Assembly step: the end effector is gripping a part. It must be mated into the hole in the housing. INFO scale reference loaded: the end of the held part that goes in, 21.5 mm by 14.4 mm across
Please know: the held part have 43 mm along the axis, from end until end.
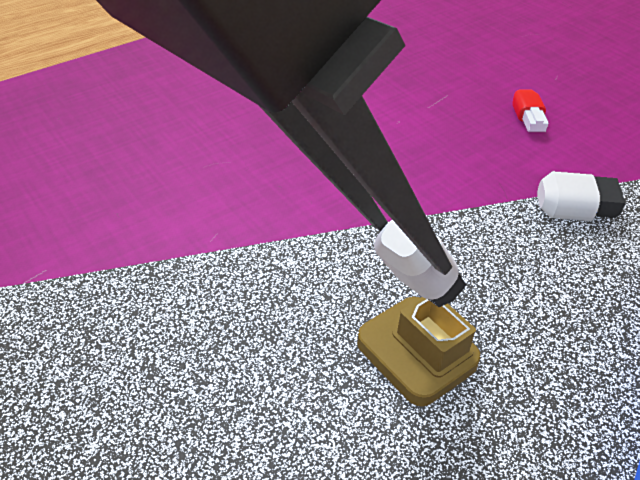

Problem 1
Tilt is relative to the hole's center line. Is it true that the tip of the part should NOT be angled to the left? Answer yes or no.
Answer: no
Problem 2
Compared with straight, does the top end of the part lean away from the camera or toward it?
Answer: toward
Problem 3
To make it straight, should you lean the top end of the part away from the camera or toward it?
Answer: away
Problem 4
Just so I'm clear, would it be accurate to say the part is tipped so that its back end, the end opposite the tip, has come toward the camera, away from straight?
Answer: Yes
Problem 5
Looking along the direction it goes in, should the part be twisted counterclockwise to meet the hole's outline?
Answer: No.
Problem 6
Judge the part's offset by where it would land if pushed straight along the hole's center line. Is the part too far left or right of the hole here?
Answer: left
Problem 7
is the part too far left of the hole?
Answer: yes
